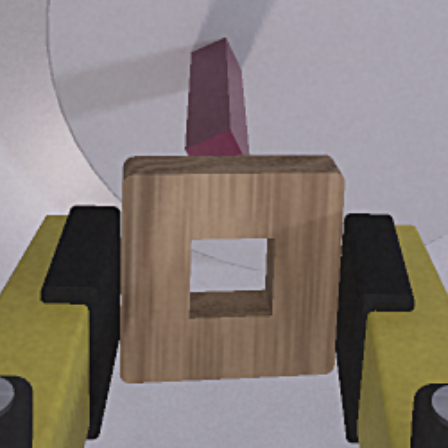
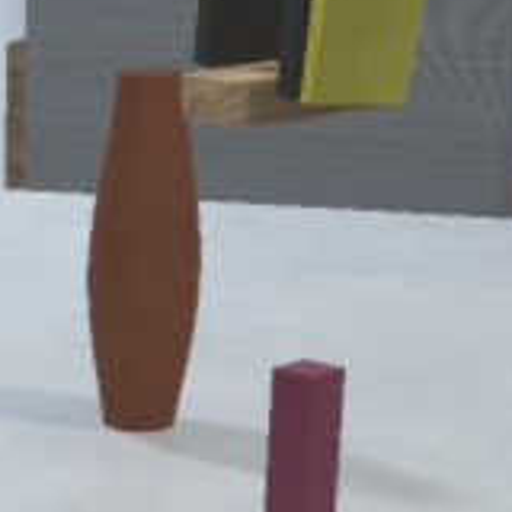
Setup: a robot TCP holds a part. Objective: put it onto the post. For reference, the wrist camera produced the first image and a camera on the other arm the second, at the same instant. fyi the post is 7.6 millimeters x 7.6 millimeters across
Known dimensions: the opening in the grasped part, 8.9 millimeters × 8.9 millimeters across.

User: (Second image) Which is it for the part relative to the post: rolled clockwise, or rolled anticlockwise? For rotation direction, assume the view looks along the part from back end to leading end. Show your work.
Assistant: Across its leading end, its midline runs from (212,123) to (367,99)
Matched to the post, that would run from (235,124) to (342,98)
So it's rolled about 26° clockwise
So: clockwise
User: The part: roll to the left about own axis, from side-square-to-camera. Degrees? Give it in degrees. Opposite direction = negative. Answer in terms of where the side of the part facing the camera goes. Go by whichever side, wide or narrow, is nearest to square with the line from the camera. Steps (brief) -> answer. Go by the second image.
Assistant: Across its leading end, its midline runs from (212,123) to (367,99)
Square to the camera, that would run from (205,120) to (376,102)
So it's rolled about 25° to the right
So: -25
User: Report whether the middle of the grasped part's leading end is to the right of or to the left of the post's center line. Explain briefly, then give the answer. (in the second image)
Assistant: Leading end at (290,111), post at (308,367)
Gap along the axis ≈ 37.9 mm
Pushed straight on, it lands at (275,369)
Its miss has a component of 33.5 px to the left
Scale that way ≈ 6.96 px/mm
Offset = 33.5 / 6.96 = 4.8 mm
So: left
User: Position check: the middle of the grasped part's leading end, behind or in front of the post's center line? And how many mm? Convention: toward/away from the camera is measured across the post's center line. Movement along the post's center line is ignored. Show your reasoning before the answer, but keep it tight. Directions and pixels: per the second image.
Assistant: The second image: leading end at (290,111), post at (308,367)
The first image: leading end at (227,254), post at (218,160)
Let g be the gap along the axis, d the offset away from the second image's camera, and s the offset to the right in the second image
s ≈ -4.8 mm
In the second image it looks 36.2 mm out along the axis: 0.97 g + 0.26 d = 36.2
In the first image it looks 0.8 mm across the axis (right is positive): 0.88 d - 0.48 s = 0.8
Solving: g = 37.8 mm, d = -1.7 mm
So: in front, 1.7 mm
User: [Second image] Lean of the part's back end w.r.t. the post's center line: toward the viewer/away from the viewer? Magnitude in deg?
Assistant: away, 2°
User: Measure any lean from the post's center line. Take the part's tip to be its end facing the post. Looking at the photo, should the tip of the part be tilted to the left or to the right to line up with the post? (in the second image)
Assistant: To the left.
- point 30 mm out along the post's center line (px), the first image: (220,259)
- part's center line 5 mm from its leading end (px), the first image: (231,273)
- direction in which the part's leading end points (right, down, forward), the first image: [-0.16, -0.18, 0.97]
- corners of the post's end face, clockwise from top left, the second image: (271,367), (304,358), (345,367), (313,377)
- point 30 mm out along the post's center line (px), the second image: (321,165)
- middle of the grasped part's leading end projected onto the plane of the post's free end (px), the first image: (223,129)
